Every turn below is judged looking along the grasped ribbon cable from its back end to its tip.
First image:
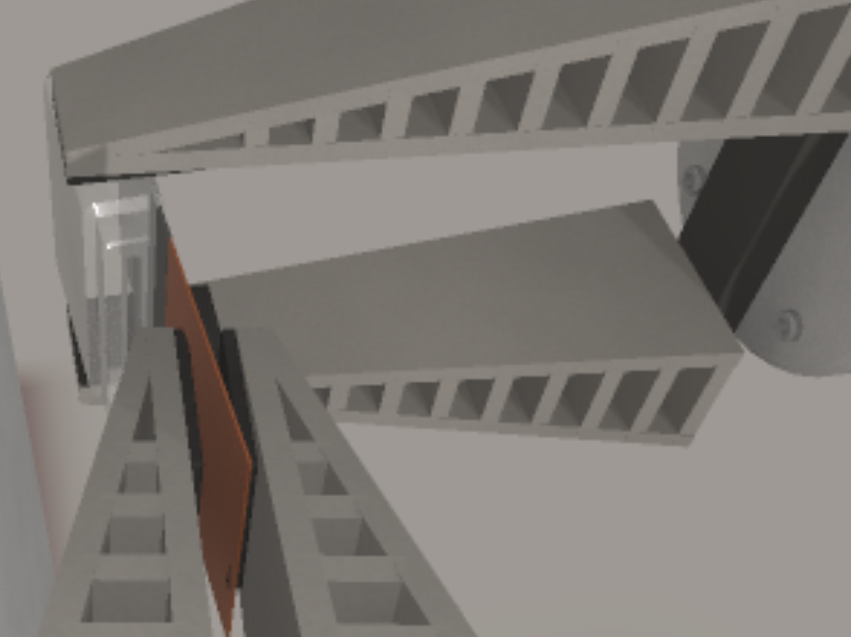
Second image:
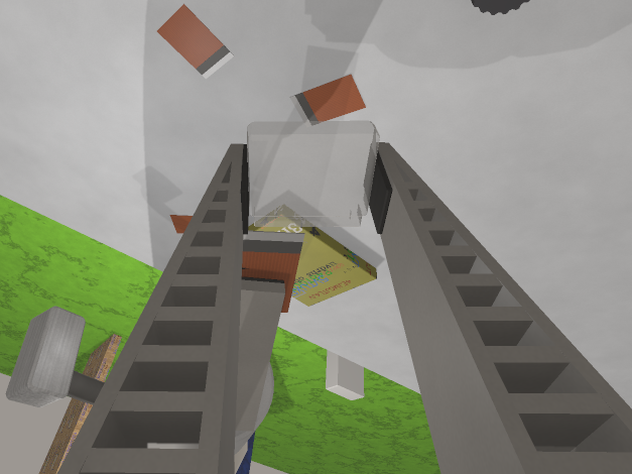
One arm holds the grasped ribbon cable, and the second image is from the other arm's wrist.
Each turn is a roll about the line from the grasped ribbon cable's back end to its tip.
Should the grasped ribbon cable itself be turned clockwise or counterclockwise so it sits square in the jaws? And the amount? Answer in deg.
Clockwise, 1 deg
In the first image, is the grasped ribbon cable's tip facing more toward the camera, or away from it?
Away
